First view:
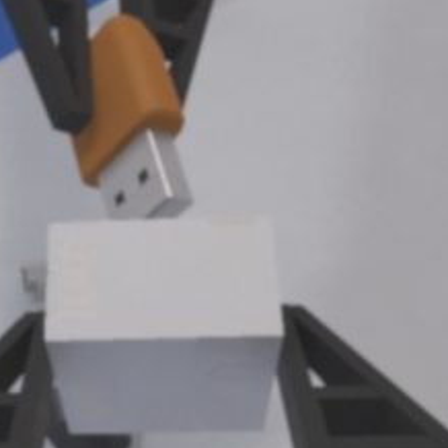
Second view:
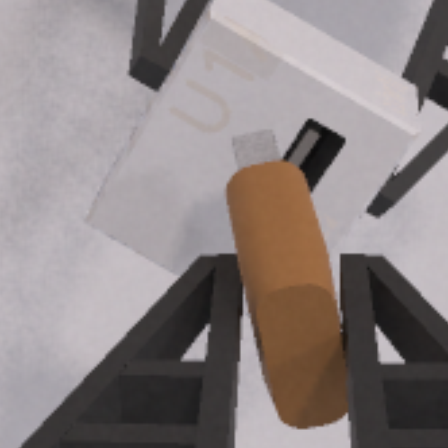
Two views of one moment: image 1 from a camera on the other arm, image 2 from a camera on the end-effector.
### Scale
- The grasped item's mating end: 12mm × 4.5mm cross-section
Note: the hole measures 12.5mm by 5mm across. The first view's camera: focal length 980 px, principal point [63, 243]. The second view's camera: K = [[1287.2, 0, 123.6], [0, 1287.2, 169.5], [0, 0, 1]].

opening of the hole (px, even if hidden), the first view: [125, 263]
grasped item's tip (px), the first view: [154, 225]
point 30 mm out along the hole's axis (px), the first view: [122, 84]
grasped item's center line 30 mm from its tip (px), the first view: [104, 59]
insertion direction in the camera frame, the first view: [-0.02, 0.86, -0.51]
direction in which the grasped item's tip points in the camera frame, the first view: [0.20, 0.83, -0.52]
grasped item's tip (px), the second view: [261, 180]
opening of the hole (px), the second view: [298, 172]
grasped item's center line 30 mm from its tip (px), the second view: [302, 347]
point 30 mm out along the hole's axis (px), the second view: [281, 299]
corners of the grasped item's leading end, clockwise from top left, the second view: [230, 136], [272, 127], [290, 222], [250, 230]
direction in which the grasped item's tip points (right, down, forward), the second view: [-0.03, -0.48, 0.88]
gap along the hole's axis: 6 mm
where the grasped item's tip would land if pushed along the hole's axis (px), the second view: [265, 159]
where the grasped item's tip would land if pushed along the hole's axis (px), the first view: [155, 264]
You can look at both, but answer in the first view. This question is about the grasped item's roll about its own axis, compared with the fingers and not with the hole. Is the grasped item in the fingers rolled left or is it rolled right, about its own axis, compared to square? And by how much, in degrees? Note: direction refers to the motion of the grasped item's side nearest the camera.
right, 9°
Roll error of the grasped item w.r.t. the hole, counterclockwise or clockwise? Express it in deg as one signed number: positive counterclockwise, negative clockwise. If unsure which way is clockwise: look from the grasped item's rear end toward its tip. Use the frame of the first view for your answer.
+41
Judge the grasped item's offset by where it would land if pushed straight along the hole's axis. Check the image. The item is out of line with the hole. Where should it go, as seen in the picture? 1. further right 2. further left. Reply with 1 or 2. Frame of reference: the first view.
2
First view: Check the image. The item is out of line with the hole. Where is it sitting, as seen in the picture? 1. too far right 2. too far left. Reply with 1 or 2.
1
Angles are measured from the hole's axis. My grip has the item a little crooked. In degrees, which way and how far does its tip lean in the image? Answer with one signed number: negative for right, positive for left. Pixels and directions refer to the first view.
-13°
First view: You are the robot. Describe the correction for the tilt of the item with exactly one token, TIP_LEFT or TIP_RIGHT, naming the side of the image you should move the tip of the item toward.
TIP_LEFT
